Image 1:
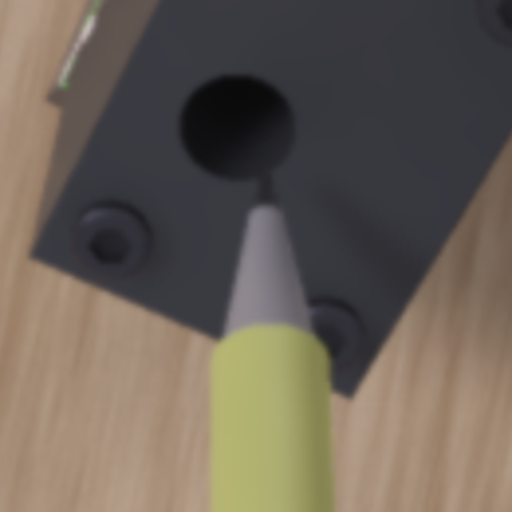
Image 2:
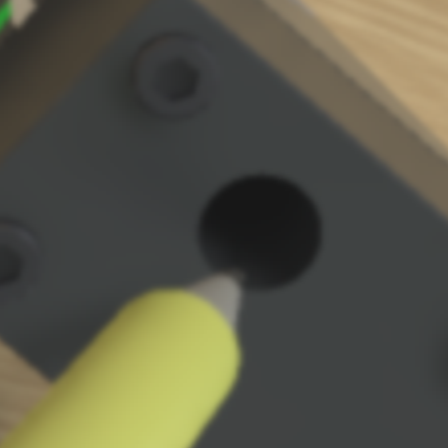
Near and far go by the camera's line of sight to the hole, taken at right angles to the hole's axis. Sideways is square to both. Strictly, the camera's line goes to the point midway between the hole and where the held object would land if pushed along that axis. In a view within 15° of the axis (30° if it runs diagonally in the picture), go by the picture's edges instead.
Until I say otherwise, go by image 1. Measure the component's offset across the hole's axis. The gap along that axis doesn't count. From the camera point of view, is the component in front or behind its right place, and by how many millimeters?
Behind, 1.6 mm

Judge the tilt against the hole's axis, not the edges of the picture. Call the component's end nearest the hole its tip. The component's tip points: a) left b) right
a

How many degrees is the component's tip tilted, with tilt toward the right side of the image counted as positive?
-3°

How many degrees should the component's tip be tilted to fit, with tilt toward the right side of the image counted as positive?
3°

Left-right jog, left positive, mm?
2.5 mm

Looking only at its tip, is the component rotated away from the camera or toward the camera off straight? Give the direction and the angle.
Toward the camera, 17°
